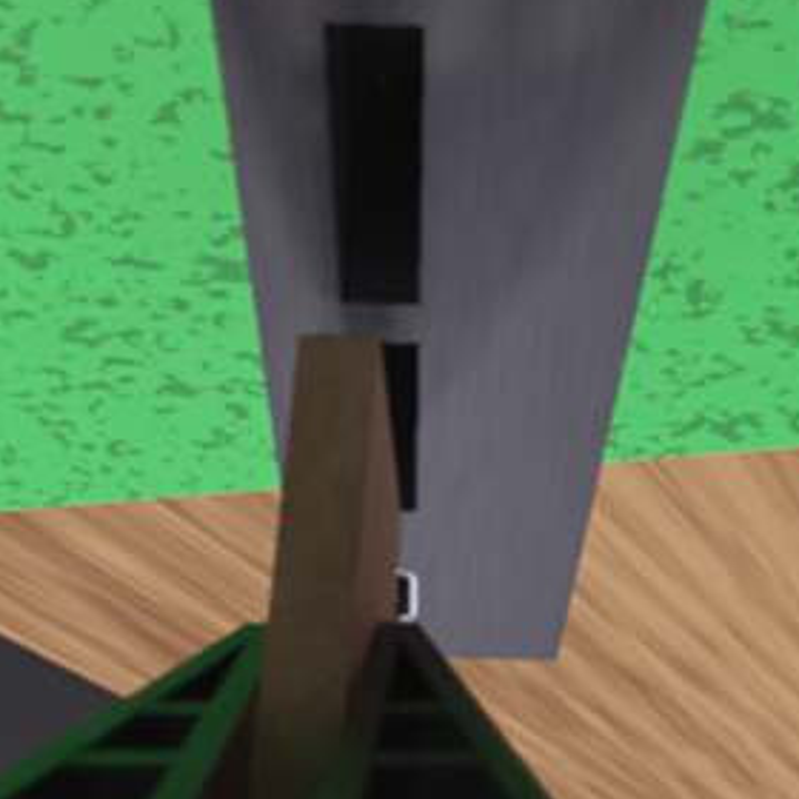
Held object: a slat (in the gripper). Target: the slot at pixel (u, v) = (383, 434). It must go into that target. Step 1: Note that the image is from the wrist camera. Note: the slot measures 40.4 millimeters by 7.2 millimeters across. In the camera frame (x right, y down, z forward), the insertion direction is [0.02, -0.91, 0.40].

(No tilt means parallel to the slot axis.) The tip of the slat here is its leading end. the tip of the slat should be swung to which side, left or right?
left

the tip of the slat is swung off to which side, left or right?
right

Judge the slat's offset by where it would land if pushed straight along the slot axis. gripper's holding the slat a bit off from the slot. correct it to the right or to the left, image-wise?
to the right

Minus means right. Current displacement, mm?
2.5 mm

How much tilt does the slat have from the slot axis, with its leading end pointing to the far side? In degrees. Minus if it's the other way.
0.0

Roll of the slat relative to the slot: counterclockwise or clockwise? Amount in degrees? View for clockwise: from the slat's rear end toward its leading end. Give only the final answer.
2.6° counterclockwise

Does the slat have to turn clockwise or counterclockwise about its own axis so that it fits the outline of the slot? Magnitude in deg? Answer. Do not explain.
2.6° clockwise

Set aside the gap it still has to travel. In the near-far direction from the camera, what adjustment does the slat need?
Move it farther from the camera.

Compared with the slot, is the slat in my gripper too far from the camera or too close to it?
It's too close to the camera.
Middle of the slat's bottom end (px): [355, 438]
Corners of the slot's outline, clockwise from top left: [341, 340], [420, 342], [417, 512], [352, 510]
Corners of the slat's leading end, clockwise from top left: [298, 331], [379, 335], [402, 525], [337, 522]
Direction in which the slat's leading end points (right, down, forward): [0.06, -0.91, 0.41]
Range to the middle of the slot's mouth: 19.6 cm
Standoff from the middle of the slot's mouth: 10.2 mm
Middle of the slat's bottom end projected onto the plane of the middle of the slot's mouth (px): [360, 337]
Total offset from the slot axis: 20.8 mm
